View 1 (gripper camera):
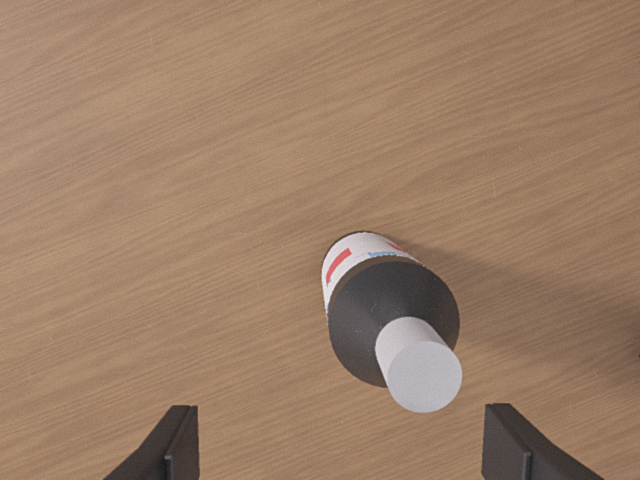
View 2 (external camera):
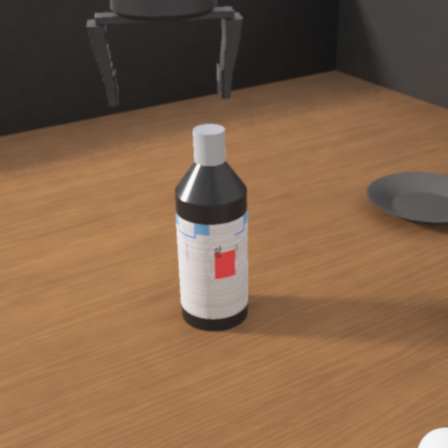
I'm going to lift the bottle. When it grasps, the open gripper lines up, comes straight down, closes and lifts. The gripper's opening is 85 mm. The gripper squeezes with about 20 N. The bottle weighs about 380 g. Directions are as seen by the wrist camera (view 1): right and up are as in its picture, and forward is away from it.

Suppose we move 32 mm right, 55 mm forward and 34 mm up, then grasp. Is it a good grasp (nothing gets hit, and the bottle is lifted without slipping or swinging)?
No
